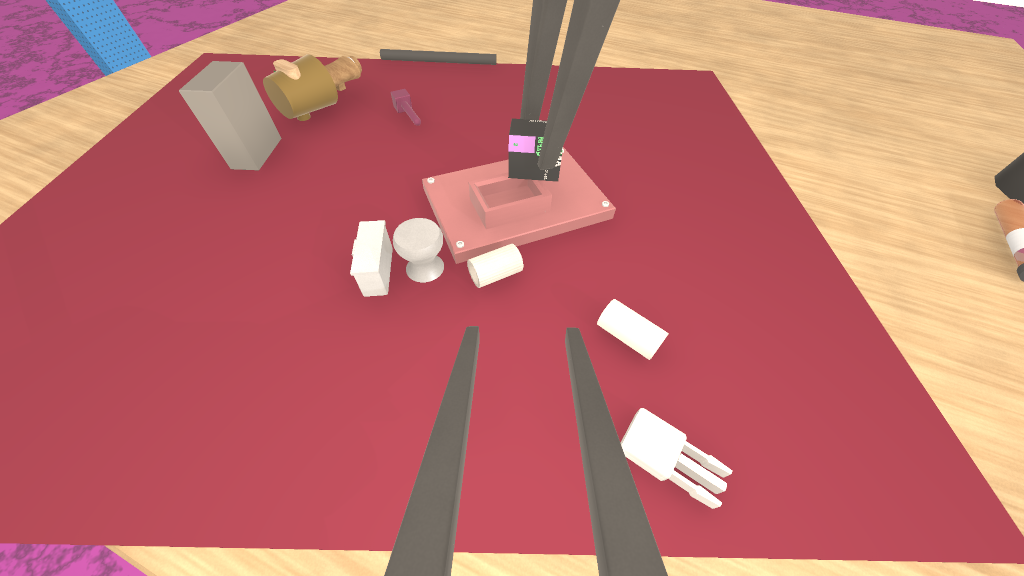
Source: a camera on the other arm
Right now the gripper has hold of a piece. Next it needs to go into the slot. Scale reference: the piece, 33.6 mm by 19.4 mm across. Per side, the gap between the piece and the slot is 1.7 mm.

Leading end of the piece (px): [533, 171]
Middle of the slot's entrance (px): [509, 188]
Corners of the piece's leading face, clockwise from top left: [510, 161], [558, 164], [558, 181], [508, 178]
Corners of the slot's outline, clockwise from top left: [477, 184], [528, 172], [542, 192], [489, 205]
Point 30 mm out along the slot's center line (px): [510, 147]
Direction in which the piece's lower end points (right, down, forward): [-0.02, 0.61, 0.79]
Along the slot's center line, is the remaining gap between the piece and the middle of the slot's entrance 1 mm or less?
Yes
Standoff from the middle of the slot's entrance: 0 mm
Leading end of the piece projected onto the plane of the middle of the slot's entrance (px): [533, 172]
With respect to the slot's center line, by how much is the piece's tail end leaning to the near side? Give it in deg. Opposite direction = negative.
-1
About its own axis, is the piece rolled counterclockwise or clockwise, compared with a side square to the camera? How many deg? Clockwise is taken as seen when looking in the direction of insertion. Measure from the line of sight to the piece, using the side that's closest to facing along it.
0 degrees
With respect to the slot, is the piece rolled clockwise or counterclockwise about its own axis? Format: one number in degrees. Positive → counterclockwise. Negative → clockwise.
-28
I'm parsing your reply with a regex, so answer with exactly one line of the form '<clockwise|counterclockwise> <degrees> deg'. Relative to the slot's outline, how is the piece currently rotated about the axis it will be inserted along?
clockwise 28 deg
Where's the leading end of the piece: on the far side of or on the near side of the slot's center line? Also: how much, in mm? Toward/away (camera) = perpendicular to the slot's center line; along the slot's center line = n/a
Far side, 19 mm
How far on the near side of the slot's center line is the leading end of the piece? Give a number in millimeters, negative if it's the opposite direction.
-19
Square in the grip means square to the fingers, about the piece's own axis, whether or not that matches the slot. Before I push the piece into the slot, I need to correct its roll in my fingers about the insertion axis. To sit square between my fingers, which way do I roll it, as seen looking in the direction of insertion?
Counterclockwise
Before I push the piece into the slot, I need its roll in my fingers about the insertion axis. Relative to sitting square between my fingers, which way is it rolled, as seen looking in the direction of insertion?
Clockwise
